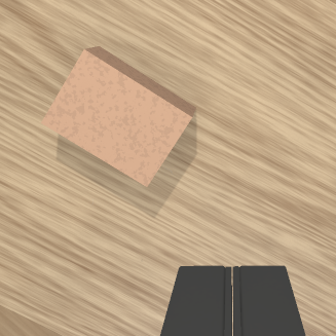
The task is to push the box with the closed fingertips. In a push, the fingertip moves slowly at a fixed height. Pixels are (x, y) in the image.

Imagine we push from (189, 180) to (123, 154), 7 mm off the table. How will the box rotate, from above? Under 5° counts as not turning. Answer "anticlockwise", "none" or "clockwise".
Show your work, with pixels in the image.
In the image, it goes mostly left.
The center of mass is at (122, 114).
The push's line passes below the center of mass.
Pushing left, below the center of mass, turns it clockwise.
Answer: clockwise
